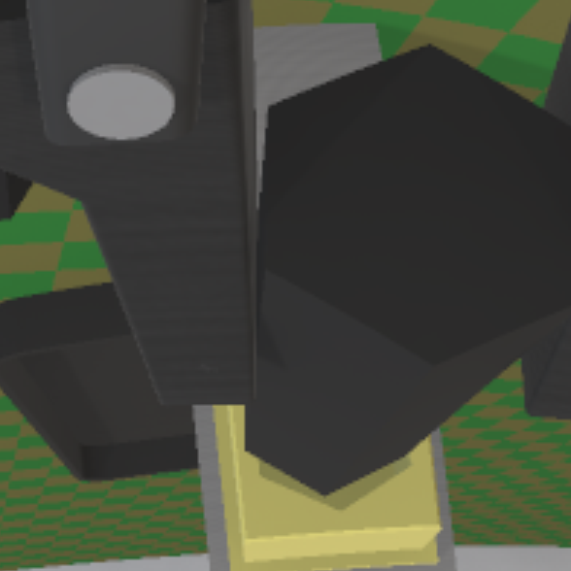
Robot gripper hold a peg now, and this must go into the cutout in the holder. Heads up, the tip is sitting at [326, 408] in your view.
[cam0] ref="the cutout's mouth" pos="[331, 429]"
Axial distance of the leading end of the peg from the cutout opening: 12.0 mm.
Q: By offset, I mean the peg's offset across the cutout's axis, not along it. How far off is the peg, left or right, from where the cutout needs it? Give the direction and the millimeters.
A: 1 mm left

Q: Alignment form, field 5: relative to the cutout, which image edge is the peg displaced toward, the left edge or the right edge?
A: Left edge

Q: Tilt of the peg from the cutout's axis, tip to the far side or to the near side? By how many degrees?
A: far side, 6°

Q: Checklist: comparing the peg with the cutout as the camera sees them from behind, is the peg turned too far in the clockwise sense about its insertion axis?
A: Yes

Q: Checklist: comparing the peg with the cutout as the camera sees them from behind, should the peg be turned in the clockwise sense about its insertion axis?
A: No

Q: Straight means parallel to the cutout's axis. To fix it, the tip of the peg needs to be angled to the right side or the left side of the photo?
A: It needs to be angled to the right side.

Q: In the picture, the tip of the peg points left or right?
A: left

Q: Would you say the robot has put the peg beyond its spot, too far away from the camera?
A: No

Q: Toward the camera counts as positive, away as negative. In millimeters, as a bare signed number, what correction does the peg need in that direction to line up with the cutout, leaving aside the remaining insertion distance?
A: -1
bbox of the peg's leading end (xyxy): [244, 327, 406, 491]
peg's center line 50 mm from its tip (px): [390, 278]
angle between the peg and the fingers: 18°
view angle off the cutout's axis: 17°
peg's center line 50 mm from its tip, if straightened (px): [372, 214]
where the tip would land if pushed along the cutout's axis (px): [319, 435]
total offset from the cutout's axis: 2 mm
